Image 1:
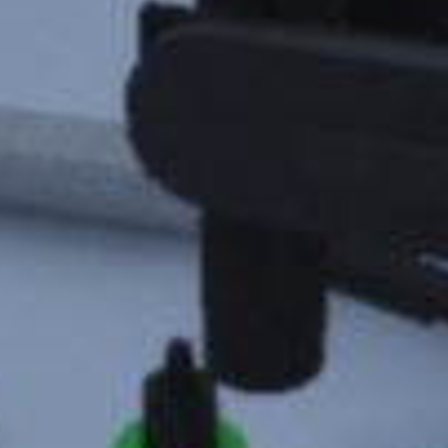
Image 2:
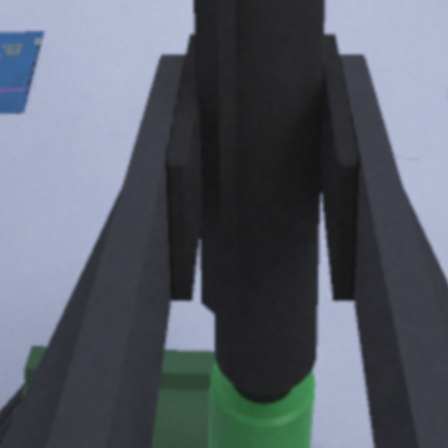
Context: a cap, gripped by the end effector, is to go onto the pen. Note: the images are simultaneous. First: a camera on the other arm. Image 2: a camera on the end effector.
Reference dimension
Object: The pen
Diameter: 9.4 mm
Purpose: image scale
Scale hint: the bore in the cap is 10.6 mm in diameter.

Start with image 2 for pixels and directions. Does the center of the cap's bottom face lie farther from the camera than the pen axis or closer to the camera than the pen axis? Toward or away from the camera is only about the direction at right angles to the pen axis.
Closer
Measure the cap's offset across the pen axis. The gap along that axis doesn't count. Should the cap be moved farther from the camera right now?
Yes
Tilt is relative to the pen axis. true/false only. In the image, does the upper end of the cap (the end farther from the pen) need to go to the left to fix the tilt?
false
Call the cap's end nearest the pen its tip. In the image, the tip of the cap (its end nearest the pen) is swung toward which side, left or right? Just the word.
right
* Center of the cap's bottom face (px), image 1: (263, 359)
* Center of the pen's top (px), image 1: (179, 344)
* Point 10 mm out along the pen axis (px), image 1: (178, 264)
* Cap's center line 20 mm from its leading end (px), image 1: (266, 194)
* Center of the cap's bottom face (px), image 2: (265, 352)
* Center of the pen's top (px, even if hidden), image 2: (267, 300)
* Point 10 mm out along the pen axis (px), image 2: (270, 241)
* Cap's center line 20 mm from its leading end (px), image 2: (266, 222)
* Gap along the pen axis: 1 mm
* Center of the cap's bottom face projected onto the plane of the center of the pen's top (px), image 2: (265, 356)
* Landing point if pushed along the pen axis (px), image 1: (263, 364)
